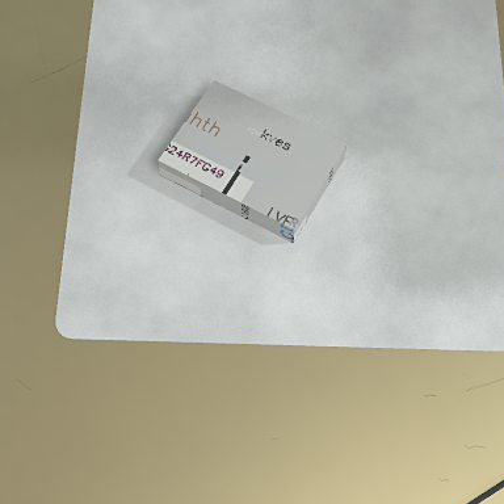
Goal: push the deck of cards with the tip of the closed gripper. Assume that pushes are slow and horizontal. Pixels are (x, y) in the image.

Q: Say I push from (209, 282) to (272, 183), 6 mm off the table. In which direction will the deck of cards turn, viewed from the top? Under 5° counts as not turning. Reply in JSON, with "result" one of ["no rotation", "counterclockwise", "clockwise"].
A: {"result": "counterclockwise"}
